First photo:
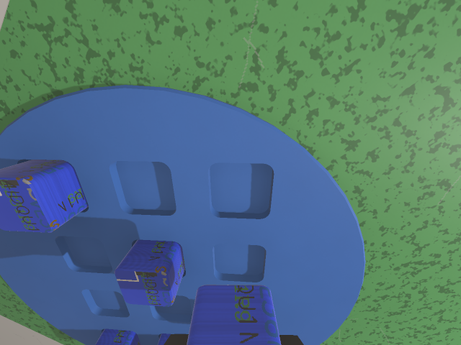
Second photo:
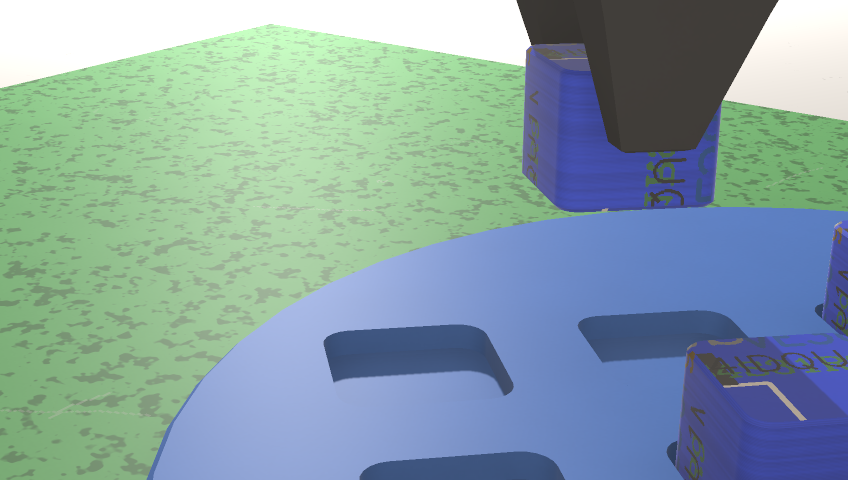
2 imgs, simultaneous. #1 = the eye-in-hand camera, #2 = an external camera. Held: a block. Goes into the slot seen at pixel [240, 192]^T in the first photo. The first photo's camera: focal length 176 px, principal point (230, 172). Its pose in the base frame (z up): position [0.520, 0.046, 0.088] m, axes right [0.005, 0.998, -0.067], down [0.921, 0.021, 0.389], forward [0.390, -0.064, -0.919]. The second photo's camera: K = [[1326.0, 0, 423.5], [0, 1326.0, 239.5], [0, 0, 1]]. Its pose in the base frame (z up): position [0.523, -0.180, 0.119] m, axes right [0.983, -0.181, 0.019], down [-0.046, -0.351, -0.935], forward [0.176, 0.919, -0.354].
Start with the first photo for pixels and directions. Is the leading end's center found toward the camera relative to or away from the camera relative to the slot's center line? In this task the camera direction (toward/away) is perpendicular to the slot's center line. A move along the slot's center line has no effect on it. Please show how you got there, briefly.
The first photo: leading end at (233, 306), slot at (240, 192)
The second photo: leading end at (614, 188), slot at (415, 363)
Let g be the gap along the axis, d the offset away from the first photo's camera, and s the offset to the right in the first photo
s ≈ -0.9 mm
In the first photo it looks 48.9 mm out along the axis: 0.49 g + 0.87 d + 0.01 s = 48.9
In the second photo it looks 33.1 mm out along the axis: 0.9 g + 0.07 d + 0.43 s = 33.1
Solving: g = 34.3 mm, d = 36.9 mm
Final answer: away

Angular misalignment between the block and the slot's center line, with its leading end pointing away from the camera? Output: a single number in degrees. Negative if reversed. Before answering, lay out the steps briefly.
Leading end at (233, 306)
10 mm back along its center line: (233, 335)
If it were straight, that would be at (232, 335)
The difference has a component of 0.0 px away from the camera
At about 1.47 px/mm, that's 0.0 / 1.47 = 0.0 mm
Its rear end leans asin(0.0 / 10) = 0° that way
Final answer: 0

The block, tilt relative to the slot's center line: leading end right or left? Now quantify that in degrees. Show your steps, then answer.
Leading end at (233, 306)
10 mm back along its center line: (233, 335)
If it were straight, that would be at (232, 335)
The difference has a component of 1.5 px right
At about 2.66 px/mm, that's 1.5 / 2.66 = 0.6 mm
Its rear end leans asin(0.6 / 10) = 3° that way, so its leading end points left
Final answer: left, 3°

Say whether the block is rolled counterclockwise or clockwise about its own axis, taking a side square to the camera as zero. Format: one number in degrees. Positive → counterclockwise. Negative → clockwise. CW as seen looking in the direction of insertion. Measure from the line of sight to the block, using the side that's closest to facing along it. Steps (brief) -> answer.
Across its leading end, its midline runs from (200, 306) to (266, 307)
Square to the camera, that would run from (200, 306) to (266, 307)
So it's rolled about 0°
Final answer: 0
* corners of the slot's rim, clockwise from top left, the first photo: (207, 162), (275, 163), (269, 219), (210, 217)
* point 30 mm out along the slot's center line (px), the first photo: (238, 232)
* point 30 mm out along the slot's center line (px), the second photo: (418, 215)
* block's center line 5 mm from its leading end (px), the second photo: (615, 162)
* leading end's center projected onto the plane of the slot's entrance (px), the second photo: (602, 354)
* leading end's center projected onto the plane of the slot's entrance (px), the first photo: (236, 245)

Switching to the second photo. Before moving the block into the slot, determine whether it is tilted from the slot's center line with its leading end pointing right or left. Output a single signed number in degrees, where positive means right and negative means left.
1
